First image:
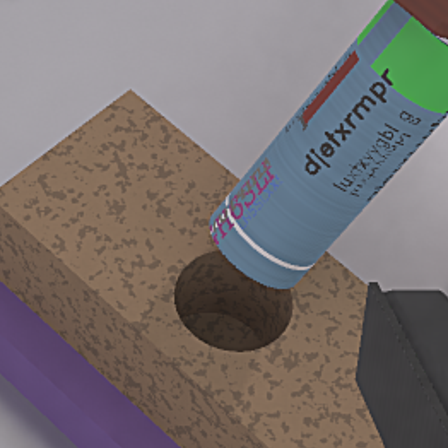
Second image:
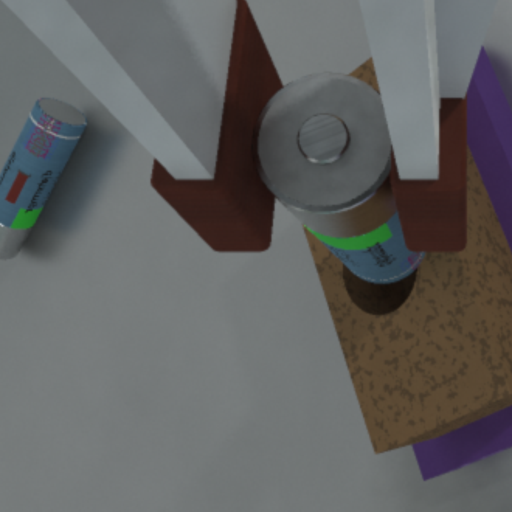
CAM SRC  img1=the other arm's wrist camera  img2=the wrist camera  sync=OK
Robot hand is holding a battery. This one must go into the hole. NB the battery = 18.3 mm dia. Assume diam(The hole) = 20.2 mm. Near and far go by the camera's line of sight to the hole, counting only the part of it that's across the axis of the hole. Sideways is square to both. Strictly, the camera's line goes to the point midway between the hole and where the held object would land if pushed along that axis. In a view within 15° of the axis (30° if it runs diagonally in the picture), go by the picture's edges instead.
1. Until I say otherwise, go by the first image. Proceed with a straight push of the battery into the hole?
Not yet. Swing the battery's tail end 19 deg to the left and 27 deg nearer to the camera, pivoting on its tip. Shift the battery 7.5 mm nearer to the camera. Then guide it straight in.
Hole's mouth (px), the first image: x=233, y=299
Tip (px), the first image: x=252, y=250
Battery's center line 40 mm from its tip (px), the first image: x=407, y=69
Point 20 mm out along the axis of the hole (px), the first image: x=255, y=234
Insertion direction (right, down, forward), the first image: [-0.03, 0.47, 0.88]
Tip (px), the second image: x=383, y=239
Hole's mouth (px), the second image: x=378, y=267
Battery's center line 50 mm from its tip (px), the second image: x=344, y=173
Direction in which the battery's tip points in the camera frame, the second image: [0.02, 0.22, 0.98]
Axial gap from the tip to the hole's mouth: 4.8 mm
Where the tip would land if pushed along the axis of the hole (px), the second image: x=397, y=240
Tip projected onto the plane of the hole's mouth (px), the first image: x=247, y=265
